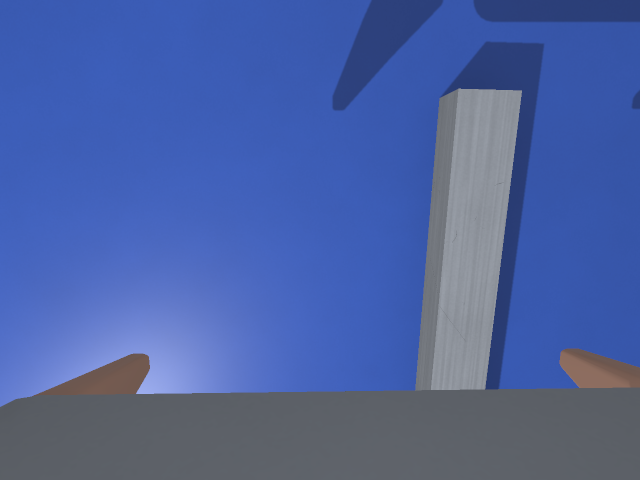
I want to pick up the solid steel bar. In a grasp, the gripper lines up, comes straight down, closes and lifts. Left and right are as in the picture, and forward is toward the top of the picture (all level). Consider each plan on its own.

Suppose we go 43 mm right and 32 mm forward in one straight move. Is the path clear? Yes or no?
Yes

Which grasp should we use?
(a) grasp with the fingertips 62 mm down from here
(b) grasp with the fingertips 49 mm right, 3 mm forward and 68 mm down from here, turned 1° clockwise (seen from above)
(b)
